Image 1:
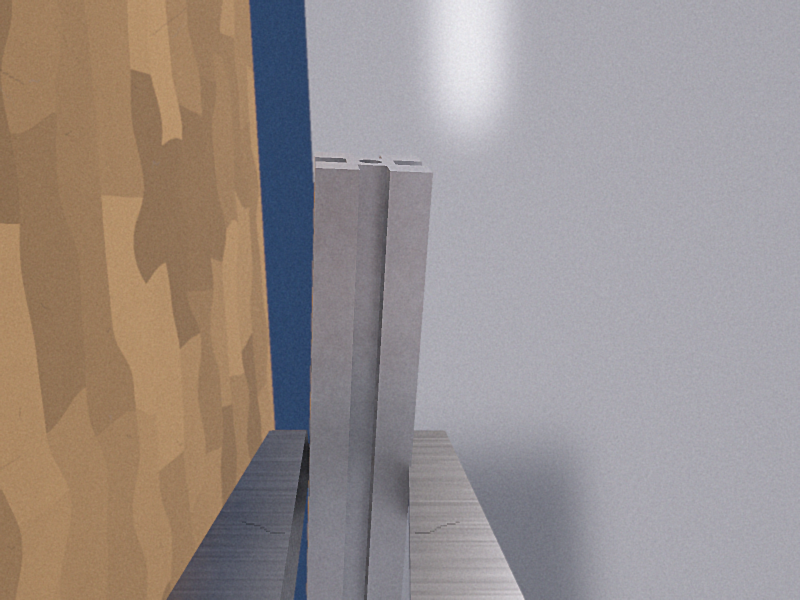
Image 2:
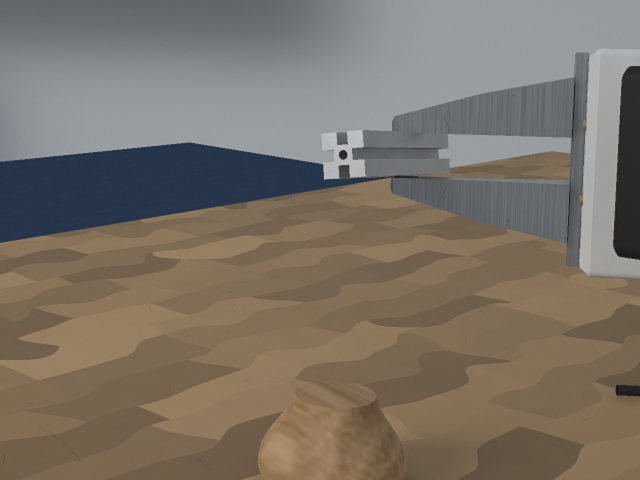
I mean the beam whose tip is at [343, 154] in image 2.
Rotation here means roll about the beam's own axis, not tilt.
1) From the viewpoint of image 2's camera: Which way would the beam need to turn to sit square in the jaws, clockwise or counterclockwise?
clockwise
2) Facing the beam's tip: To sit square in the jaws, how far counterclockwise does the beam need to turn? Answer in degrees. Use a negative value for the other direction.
-7
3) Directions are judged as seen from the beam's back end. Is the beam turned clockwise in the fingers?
yes
